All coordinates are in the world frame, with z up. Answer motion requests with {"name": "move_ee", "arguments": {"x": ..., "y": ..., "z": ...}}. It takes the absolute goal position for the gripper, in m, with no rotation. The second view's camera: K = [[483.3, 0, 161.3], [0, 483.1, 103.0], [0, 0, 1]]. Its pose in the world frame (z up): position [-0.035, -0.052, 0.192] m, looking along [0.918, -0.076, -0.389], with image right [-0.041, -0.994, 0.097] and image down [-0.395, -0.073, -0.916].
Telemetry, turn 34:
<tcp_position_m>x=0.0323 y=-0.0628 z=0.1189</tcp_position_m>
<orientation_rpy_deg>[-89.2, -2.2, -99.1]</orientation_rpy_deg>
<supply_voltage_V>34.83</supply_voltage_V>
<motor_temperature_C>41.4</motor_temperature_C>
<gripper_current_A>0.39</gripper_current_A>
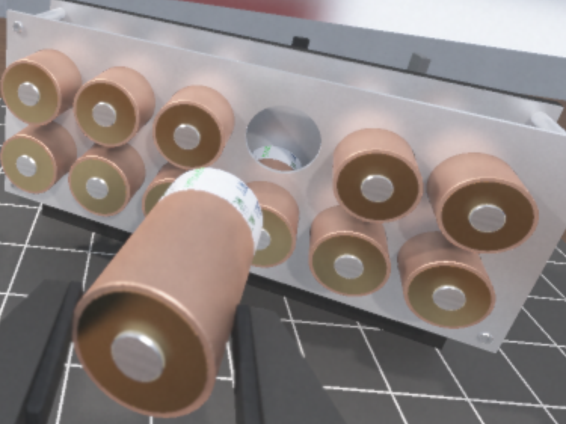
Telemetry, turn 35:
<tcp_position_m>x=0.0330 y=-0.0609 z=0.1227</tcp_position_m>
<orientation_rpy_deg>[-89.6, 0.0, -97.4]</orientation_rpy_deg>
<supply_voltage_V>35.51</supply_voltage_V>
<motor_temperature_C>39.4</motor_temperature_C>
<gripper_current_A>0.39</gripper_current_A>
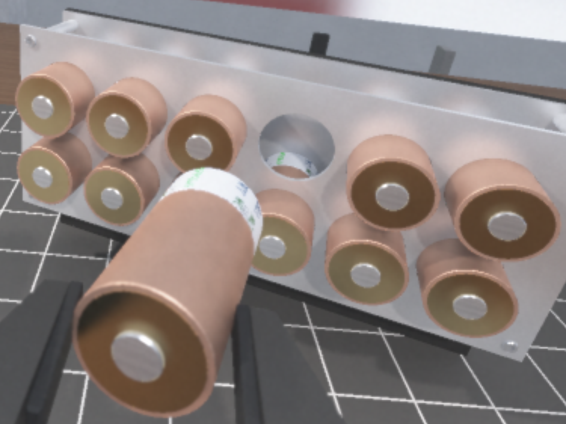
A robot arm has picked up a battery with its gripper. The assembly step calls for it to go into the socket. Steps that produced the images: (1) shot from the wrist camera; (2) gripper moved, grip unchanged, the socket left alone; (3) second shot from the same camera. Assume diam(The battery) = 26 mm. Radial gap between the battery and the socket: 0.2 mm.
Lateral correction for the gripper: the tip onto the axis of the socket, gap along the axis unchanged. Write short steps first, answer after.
Now at x=0.0330 y=-0.0609 z=0.1227
Move by x=-0.0062 y=-0.0150 z=-0.0029
x: 0.0330 - 0.0062 = 0.0268
y: -0.0609 - 0.0150 = -0.0759
z: 0.1227 - 0.0029 = 0.1198
=> {"name": "move_ee", "arguments": {"x": 0.0268, "y": -0.0759, "z": 0.1198}}

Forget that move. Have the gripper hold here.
{"name": "move_ee", "arguments": {"x": 0.0330, "y": -0.0609, "z": 0.1227}}
